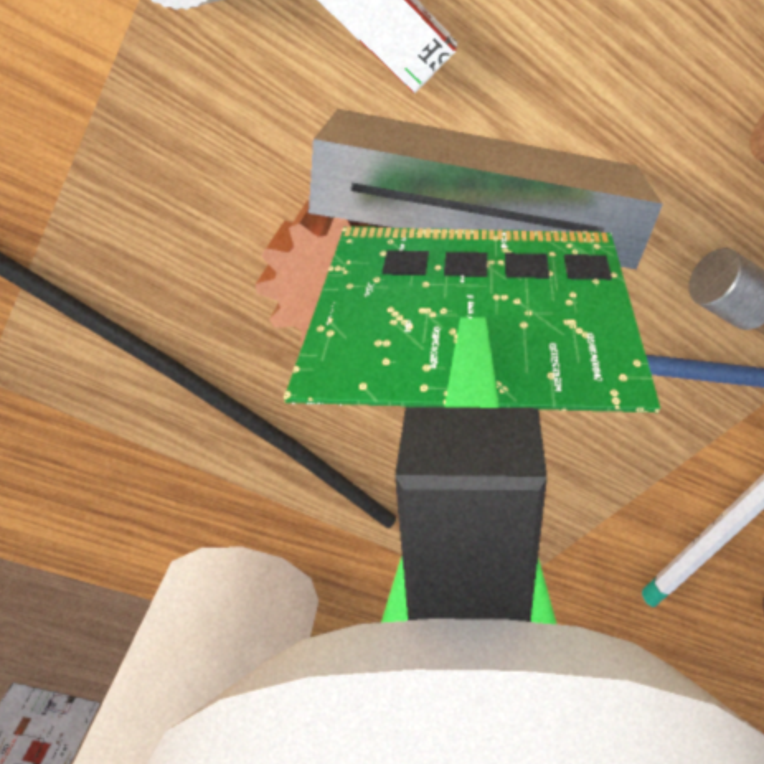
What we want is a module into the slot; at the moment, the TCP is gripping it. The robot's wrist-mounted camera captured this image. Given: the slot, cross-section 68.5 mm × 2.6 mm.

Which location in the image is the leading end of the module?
(477, 231)
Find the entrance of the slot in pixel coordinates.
(479, 209)
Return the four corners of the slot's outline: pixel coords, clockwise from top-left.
(352, 182), (603, 227), (600, 235), (351, 191)
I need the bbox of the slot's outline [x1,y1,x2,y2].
[351, 182, 603, 235]
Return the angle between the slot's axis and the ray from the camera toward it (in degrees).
27°
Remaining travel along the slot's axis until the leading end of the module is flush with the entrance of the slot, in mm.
8.6 mm
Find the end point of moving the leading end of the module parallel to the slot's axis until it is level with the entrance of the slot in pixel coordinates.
(477, 215)
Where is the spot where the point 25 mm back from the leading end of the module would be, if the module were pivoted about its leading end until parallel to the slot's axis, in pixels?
(476, 289)
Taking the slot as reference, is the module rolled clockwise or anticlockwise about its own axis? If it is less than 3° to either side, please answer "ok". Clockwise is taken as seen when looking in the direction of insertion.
Anticlockwise
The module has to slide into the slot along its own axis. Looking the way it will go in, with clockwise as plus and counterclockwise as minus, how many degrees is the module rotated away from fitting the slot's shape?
-11°
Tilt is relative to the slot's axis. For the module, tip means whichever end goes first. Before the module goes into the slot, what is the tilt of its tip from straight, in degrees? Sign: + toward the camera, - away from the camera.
+9°
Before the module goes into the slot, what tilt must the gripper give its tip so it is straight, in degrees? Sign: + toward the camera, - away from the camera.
-9°
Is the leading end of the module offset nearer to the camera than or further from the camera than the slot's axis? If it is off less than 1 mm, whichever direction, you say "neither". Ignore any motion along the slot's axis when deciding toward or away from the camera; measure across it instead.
Further
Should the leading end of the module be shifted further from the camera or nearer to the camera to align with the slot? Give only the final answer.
Nearer
